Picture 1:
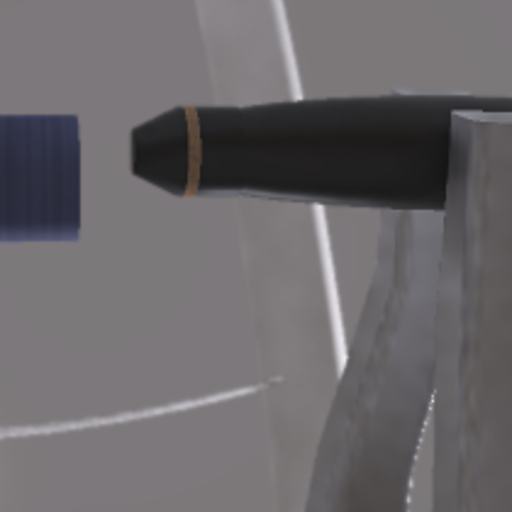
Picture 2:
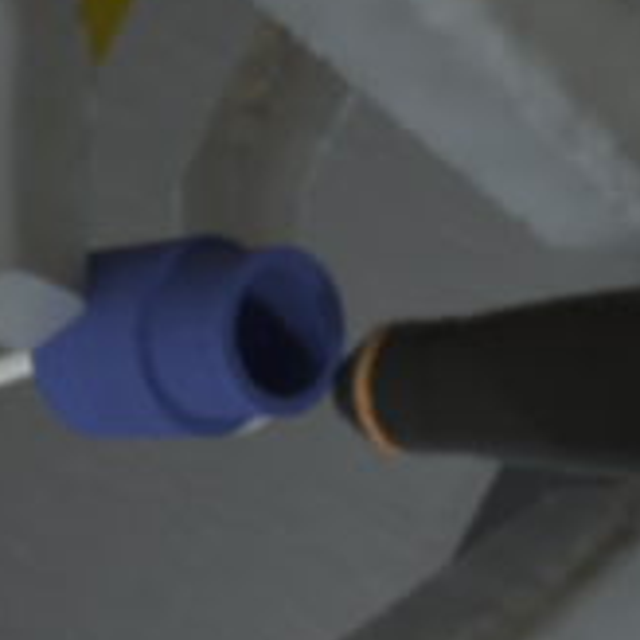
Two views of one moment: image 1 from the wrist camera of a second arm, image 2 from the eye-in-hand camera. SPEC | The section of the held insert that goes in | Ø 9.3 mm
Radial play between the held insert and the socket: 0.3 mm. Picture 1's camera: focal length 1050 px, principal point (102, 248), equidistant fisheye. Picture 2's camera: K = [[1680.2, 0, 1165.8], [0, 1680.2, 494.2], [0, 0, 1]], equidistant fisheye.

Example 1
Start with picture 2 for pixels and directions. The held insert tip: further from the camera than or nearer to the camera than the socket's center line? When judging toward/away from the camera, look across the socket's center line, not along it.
Further

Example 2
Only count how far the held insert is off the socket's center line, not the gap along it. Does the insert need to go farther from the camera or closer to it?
Closer to the camera, by 1.5 mm.

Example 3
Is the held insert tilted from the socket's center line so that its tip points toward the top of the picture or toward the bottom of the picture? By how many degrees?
0°
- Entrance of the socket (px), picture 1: (77, 177)
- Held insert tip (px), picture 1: (132, 151)
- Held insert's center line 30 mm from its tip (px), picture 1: (411, 152)
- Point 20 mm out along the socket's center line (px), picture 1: (277, 176)
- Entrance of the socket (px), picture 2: (285, 330)
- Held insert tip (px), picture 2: (354, 388)
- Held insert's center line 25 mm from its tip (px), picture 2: (626, 381)
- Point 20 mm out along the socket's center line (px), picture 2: (481, 318)
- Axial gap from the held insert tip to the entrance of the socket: 5.8 mm
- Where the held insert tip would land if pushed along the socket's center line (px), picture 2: (302, 390)
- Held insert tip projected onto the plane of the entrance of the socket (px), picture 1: (74, 151)
